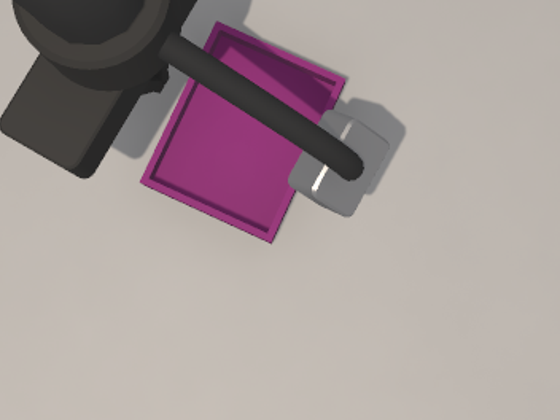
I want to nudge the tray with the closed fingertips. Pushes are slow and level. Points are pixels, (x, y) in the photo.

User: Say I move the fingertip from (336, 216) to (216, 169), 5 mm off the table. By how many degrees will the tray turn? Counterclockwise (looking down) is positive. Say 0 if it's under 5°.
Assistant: -36
